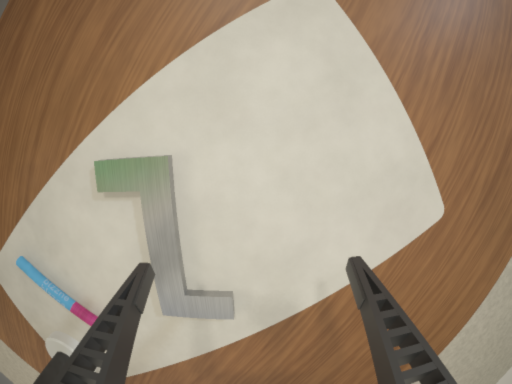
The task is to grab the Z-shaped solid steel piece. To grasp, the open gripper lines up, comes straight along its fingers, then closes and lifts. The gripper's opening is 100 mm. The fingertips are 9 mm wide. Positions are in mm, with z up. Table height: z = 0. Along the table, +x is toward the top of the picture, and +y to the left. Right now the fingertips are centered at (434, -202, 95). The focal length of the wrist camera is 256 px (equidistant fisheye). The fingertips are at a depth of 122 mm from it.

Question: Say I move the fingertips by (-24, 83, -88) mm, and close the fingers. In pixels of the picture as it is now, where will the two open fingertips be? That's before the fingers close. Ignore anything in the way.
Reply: (111, 237) and (212, 238)

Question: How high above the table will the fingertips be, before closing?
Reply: 7 mm

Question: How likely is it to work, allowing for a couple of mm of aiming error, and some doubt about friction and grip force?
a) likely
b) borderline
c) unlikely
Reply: a
